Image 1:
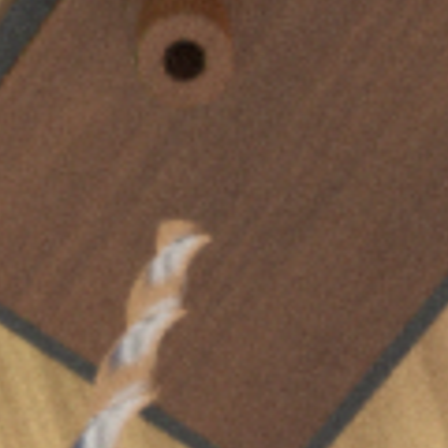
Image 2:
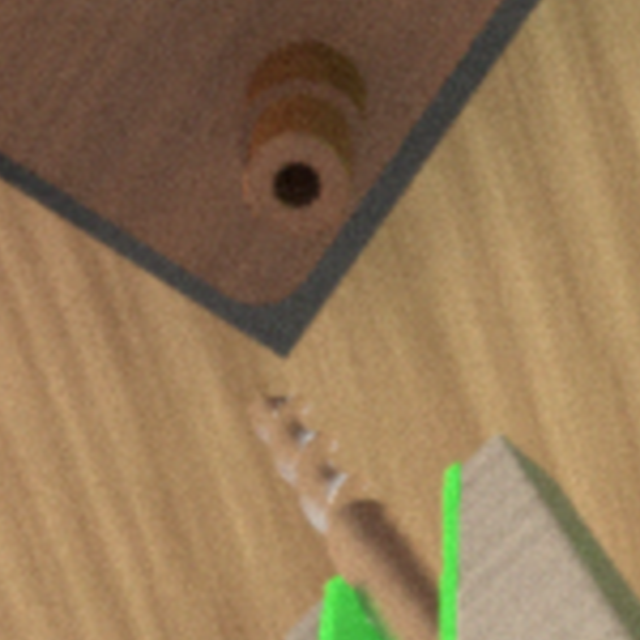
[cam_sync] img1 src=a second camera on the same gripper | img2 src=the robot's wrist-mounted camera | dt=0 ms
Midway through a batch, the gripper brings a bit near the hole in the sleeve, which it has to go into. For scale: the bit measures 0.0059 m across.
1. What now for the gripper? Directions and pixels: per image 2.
Swing the bit's rear end 10° left and 11° farther from the camera, pivoting on its leading end. Shift the bit 0.6 mm left. Then slide it straight in.
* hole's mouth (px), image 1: [184, 61]
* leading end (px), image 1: [186, 232]
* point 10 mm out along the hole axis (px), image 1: [185, 80]
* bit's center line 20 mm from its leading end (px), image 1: [147, 333]
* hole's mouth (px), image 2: [297, 186]
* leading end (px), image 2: [278, 409]
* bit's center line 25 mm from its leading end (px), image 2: [322, 475]
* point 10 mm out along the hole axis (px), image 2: [294, 209]
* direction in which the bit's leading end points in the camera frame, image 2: [-0.18, -0.03, 0.98]
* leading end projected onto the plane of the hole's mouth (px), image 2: [301, 190]
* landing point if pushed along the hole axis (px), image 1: [180, 57]
